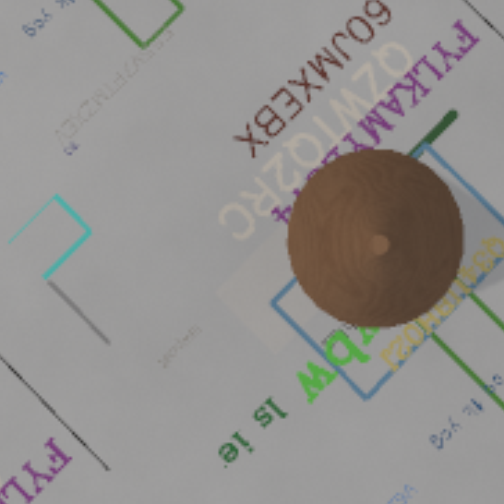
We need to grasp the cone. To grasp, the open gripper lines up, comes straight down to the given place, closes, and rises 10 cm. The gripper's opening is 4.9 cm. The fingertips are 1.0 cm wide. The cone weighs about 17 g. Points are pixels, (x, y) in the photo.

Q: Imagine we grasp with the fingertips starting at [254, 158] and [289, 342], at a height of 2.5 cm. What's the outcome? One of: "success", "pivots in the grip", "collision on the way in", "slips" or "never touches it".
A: never touches it
